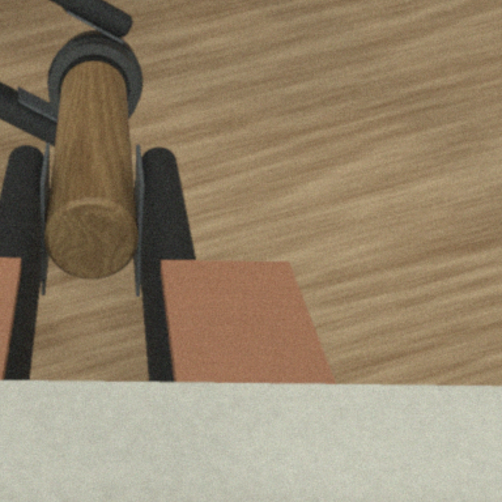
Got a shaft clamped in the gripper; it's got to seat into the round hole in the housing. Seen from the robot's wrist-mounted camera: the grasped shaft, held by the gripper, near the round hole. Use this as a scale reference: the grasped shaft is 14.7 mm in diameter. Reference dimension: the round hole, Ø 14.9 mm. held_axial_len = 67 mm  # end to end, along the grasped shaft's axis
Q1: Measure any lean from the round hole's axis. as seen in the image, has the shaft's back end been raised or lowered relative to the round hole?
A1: it's been lowered.

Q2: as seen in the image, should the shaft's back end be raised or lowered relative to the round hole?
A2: it should be raised.

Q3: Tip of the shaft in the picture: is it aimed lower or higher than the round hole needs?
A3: higher
